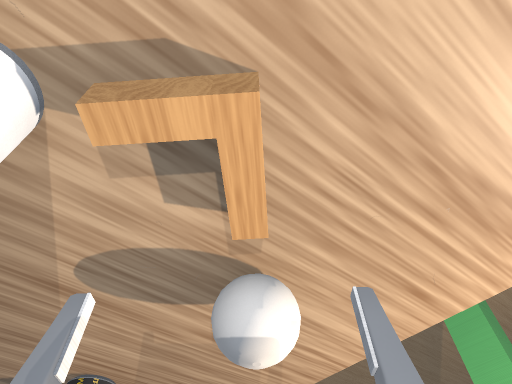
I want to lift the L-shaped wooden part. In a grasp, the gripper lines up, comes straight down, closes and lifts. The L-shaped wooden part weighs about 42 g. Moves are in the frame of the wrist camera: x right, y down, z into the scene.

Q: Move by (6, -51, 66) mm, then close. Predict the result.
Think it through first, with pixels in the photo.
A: Open fingertips: (166, 154) and (326, 150)
Their height above the table: 16 mm
Way in: clear.
The fingers overlap it by 7 mm from their tips.
Width at the pads: 20 mm
Once gripped, the pads press on it head-on.
Weight: about 42 g
Center of mass: (211, 144), 16 mm horizontally from the middle of where it's gripped
The pads can hold that.
Answer: It's held firmly, and lifts cleanly.

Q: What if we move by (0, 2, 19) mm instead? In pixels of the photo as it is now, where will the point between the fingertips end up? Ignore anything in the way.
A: (227, 285)

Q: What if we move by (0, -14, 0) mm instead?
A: (222, 247)

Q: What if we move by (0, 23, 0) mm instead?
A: (222, 369)
